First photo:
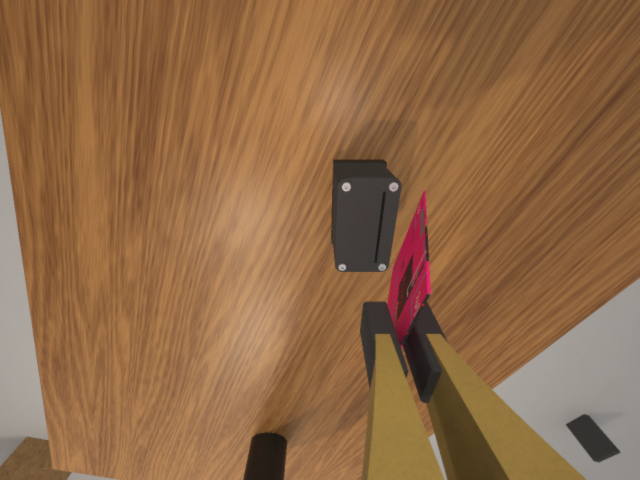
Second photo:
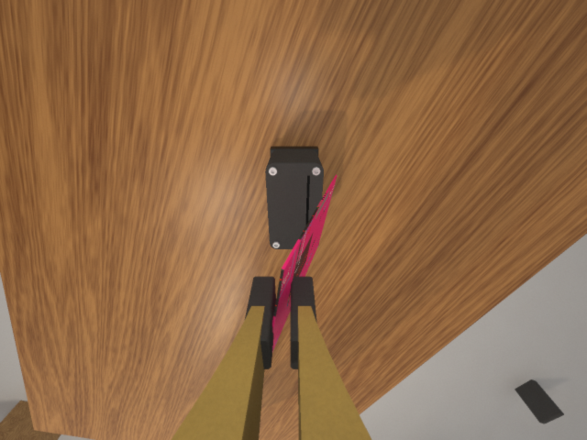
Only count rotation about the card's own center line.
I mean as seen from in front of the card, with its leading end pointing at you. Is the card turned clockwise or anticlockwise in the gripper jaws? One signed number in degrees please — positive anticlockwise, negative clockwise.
9

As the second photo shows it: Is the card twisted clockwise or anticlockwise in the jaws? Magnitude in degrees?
Clockwise, 9°

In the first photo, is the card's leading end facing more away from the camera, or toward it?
Away

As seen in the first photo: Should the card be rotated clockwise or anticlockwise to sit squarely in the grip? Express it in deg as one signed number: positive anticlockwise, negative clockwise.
9

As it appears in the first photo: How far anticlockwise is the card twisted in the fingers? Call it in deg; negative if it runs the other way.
-9
